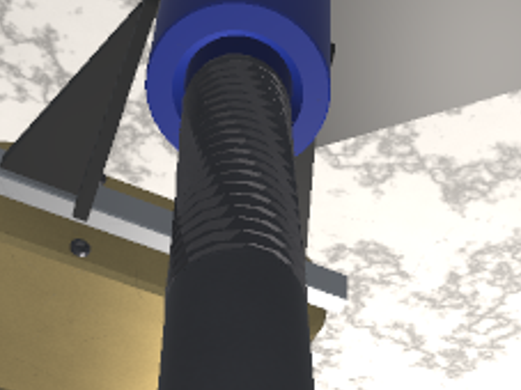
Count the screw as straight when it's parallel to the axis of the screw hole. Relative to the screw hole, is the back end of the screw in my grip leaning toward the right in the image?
Yes
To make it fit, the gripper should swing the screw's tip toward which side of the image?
Right
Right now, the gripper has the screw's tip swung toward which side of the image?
Left
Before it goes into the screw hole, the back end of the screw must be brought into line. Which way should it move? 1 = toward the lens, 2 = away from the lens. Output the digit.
2
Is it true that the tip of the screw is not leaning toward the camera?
Yes
